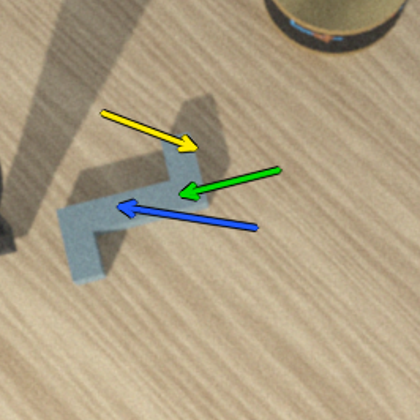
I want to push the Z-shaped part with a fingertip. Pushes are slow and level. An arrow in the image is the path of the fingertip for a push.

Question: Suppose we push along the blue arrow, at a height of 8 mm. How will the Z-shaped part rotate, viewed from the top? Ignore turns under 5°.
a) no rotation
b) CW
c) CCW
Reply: c
